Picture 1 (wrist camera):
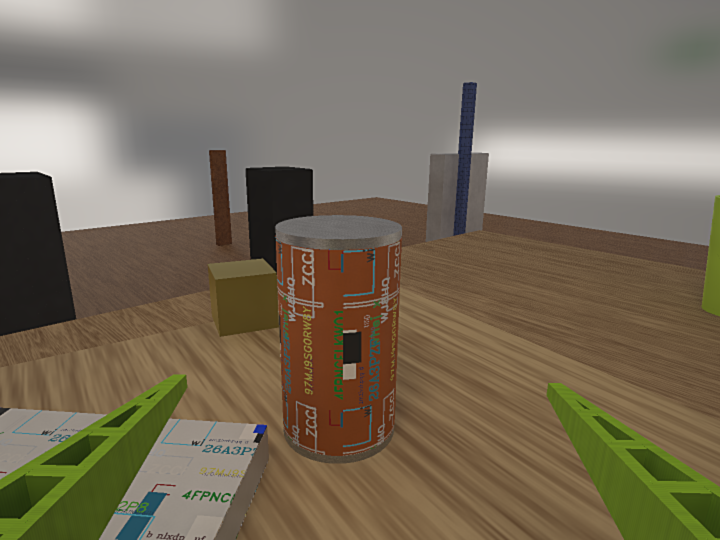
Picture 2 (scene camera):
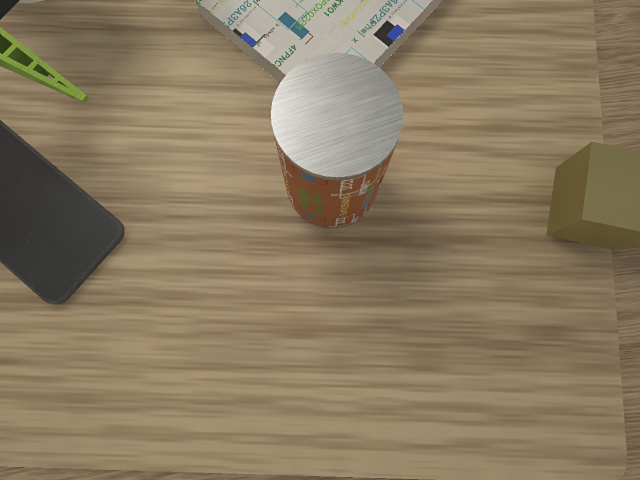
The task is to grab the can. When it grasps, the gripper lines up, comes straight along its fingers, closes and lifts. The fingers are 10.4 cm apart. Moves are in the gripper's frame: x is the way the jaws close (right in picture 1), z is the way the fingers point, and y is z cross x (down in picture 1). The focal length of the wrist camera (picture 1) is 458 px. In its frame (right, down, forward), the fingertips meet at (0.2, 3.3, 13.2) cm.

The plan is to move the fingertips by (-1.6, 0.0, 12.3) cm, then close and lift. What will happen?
It's held firmly, and lifts cleanly.

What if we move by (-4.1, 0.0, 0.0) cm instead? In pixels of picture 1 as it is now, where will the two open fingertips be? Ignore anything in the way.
(47, 377) and (404, 385)

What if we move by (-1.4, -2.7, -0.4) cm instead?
(118, 298) and (510, 305)
